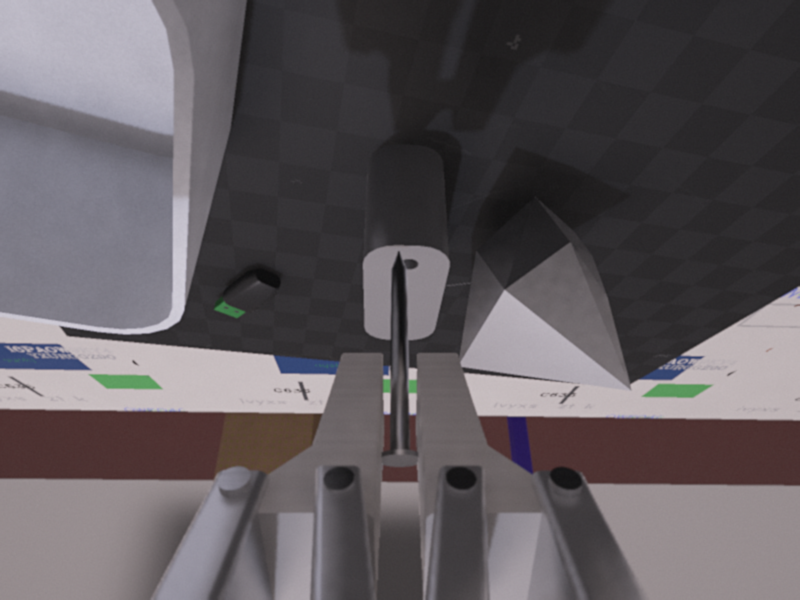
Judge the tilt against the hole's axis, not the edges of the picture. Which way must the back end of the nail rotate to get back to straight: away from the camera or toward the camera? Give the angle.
Away from the camera, 2°

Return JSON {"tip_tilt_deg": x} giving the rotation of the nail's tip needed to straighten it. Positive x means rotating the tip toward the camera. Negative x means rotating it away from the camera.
{"tip_tilt_deg": 2}

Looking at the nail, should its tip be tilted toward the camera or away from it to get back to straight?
toward

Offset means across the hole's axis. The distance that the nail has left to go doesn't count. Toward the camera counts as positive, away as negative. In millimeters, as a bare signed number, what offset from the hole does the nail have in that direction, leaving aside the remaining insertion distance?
9.5

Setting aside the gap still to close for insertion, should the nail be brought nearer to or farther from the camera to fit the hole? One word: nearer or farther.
farther

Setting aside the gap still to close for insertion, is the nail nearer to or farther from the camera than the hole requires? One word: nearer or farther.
nearer

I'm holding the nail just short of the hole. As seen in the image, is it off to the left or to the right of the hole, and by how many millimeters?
To the left, 2.8 mm
